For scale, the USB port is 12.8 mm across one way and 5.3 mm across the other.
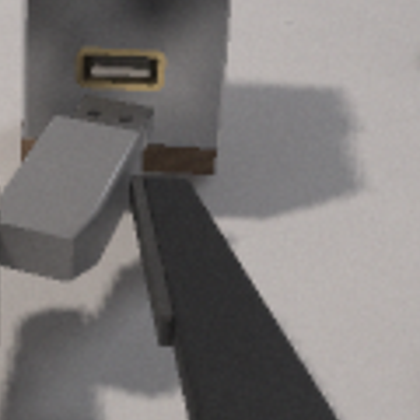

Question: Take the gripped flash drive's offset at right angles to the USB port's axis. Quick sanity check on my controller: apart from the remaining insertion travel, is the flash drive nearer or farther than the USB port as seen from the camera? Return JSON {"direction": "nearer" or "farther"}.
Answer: {"direction": "farther"}

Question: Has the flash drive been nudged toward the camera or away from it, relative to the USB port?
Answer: Away from it

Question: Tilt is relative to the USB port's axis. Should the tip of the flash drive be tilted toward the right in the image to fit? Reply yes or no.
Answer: no

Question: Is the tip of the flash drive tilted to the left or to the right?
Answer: The tip is tilted to the right.
